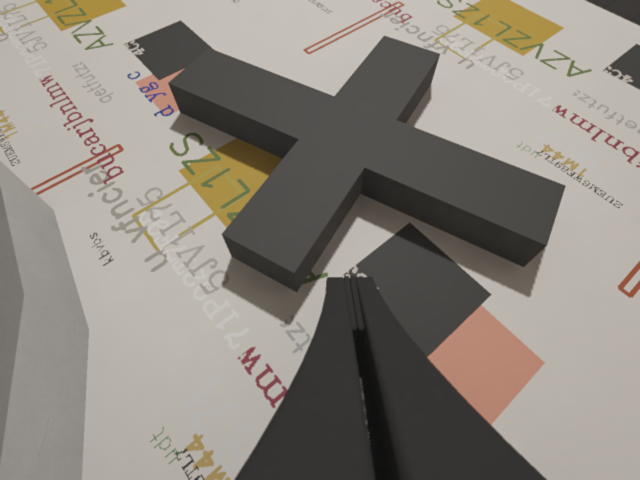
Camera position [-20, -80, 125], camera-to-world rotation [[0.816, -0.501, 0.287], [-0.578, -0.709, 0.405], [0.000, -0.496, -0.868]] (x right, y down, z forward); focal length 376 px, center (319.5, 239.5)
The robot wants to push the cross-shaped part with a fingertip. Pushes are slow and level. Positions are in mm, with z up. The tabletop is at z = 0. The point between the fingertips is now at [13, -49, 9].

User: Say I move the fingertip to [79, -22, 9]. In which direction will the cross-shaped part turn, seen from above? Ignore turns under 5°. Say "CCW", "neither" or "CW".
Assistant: CCW

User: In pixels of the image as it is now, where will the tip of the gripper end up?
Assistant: [436, 158]
